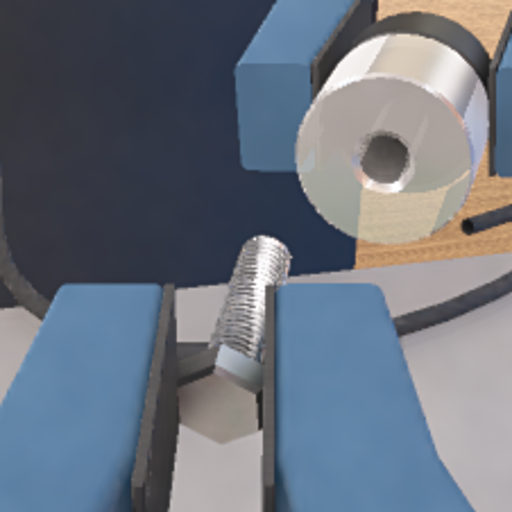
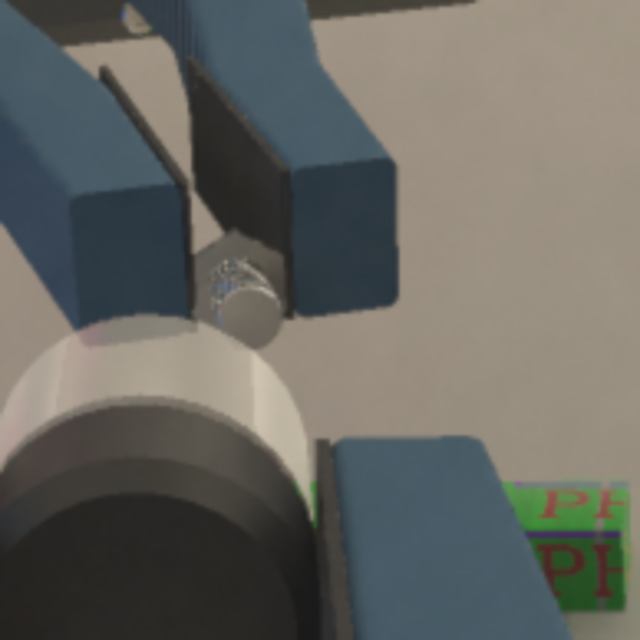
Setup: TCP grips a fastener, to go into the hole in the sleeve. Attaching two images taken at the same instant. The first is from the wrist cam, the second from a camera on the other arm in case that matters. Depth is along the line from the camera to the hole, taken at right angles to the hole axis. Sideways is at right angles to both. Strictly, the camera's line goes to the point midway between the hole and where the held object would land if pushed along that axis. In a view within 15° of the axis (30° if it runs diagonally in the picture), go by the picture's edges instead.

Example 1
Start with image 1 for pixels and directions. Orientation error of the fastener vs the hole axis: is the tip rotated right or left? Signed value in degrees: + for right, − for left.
-7

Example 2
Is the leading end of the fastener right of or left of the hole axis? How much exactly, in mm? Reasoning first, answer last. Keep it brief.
Tip at (265, 256), hole at (383, 162)
Gap along the axis ≈ 27.1 mm
Pushed straight in, it lands at (324, 156)
Its miss has a component of 55.4 px left
Scale that way ≈ 9.18 px/mm
Offset = 55.4 / 9.18 = 6.0 mm
So: 6.0 mm left

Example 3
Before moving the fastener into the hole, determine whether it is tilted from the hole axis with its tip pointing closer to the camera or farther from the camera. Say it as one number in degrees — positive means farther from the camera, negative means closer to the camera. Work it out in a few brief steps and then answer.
If it were straight, the fastener would be seen about 28° from end-on
It's seen about 37° from end-on
Its tail end leans 37 - 28 = 9° farther from the camera, so its tip points closer to the camera
So: -9
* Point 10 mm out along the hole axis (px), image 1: (367, 196)
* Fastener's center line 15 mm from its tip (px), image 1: (235, 353)
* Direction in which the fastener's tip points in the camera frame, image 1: [0.17, -0.64, 0.75]
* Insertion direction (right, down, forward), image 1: [0.22, -0.48, 0.85]
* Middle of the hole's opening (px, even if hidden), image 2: (151, 461)
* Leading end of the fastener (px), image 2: (250, 318)
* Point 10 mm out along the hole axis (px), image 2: (155, 406)
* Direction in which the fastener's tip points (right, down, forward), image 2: [0.07, 0.23, -0.97]
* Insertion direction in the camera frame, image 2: [0.03, 0.40, -0.91]
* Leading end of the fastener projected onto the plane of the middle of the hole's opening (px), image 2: (255, 454)
